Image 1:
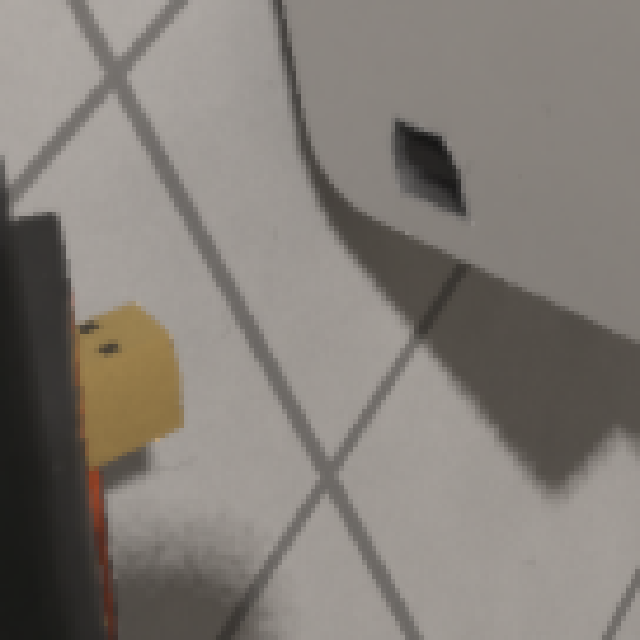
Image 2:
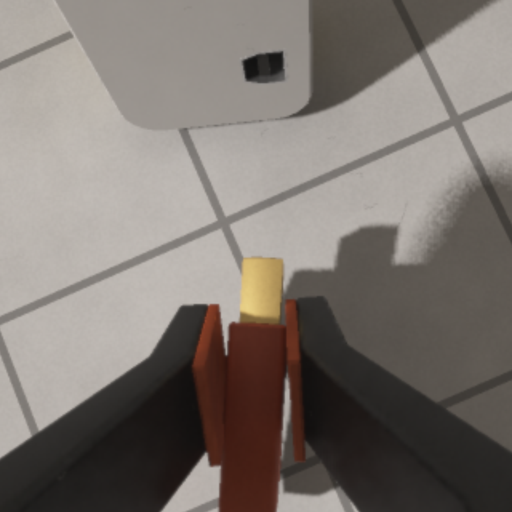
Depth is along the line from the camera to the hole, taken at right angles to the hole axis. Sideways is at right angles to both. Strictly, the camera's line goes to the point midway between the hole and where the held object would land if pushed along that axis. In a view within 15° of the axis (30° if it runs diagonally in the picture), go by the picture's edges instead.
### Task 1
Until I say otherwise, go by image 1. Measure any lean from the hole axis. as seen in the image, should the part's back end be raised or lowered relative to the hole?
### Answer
it should be lowered.
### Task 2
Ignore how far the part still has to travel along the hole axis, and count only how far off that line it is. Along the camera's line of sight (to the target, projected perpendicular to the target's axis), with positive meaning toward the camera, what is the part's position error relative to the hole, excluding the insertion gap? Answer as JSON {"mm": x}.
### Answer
{"mm": 3}
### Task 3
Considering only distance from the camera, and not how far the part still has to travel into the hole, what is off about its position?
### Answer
It is too close to the camera
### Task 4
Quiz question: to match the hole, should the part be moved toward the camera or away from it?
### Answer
Away from it
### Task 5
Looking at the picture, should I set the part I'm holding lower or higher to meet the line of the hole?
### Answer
lower
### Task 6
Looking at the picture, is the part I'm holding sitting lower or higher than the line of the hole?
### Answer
higher
